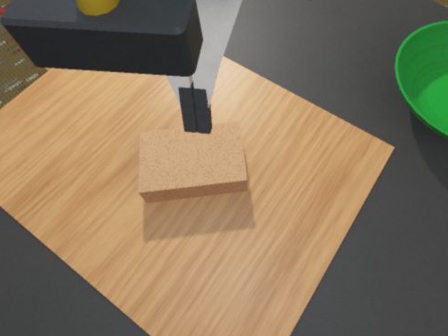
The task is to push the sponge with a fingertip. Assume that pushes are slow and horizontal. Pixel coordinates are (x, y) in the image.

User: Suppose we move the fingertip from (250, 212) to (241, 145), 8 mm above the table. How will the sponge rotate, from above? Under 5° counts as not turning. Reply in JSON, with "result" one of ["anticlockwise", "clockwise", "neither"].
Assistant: {"result": "anticlockwise"}
